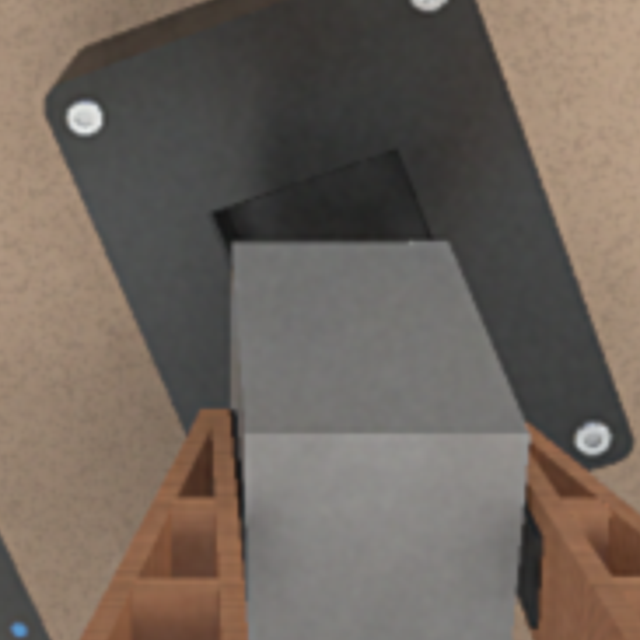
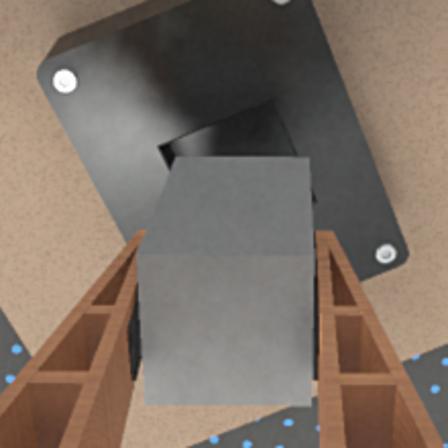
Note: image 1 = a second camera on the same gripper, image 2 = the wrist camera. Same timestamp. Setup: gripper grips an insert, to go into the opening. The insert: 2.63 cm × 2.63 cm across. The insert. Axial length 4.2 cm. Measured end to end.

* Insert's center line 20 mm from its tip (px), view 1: x=355, y=427
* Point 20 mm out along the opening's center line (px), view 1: x=336, y=334
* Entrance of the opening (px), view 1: x=336, y=270
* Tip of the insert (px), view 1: x=336, y=338
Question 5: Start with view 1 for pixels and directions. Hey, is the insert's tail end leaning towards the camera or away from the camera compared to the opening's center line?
Away
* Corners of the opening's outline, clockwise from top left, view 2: x=160, y=147, x=271, y=101, x=314, y=201, x=208, y=244
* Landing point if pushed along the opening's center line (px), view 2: x=239, y=175
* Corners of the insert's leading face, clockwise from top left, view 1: x=231, y=242, x=448, y=242, x=436, y=430, x=230, y=430
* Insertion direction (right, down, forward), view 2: [-0.12, -0.34, 0.93]
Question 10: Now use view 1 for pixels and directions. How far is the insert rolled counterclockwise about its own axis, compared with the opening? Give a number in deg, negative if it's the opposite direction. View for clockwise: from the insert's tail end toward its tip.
-22
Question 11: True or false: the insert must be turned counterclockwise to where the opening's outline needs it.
True
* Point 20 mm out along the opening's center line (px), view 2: x=243, y=214
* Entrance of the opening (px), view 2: x=239, y=175
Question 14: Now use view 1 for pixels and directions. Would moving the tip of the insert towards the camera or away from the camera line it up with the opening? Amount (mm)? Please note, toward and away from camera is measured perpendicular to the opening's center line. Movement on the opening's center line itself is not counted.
0.0 mm
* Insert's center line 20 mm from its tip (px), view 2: x=236, y=264
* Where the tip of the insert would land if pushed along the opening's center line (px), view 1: x=336, y=270
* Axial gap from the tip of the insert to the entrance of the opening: 21.2 mm
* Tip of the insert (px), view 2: x=243, y=217
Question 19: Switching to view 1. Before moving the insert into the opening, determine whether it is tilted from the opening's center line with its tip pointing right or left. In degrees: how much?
6 degrees left
